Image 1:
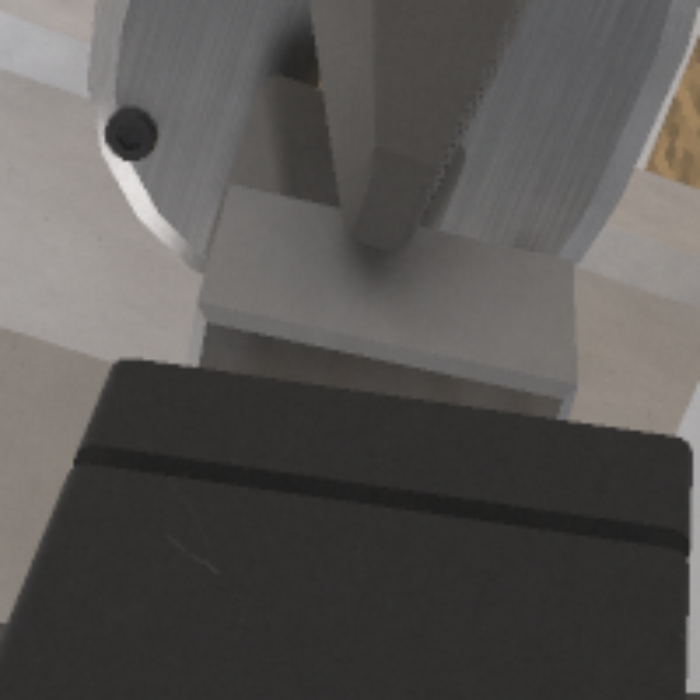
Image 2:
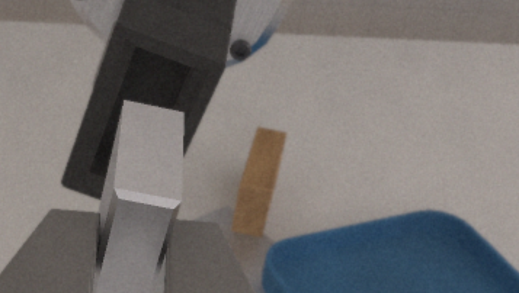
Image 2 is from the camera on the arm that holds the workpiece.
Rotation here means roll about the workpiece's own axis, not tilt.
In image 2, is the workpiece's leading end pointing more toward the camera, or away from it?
Away

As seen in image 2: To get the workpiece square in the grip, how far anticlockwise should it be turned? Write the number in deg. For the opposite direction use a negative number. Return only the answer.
+8

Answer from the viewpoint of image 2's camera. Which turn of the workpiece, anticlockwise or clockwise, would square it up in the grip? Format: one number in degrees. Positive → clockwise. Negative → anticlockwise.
-8
